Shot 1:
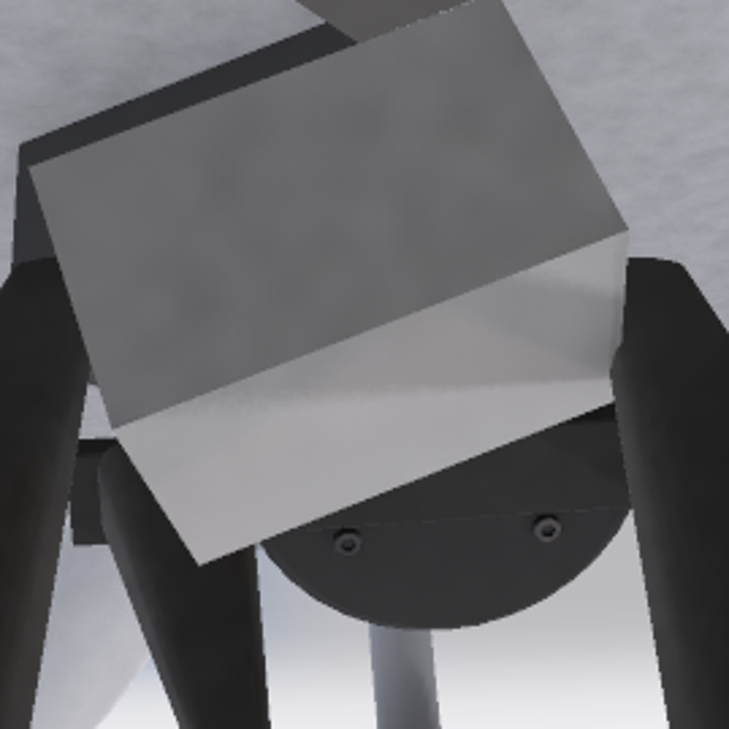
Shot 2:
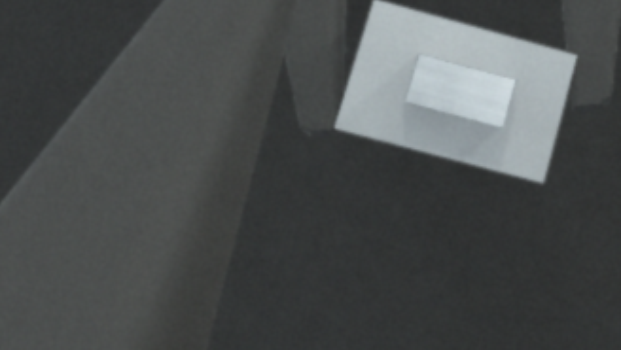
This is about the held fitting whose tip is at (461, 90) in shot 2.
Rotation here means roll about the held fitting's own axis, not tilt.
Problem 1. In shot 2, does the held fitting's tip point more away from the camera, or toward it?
toward

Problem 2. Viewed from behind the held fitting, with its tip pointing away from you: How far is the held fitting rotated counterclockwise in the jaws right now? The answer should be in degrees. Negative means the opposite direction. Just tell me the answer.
20

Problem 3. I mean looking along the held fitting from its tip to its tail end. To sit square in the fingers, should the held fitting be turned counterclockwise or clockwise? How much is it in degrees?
counterclockwise, 20°
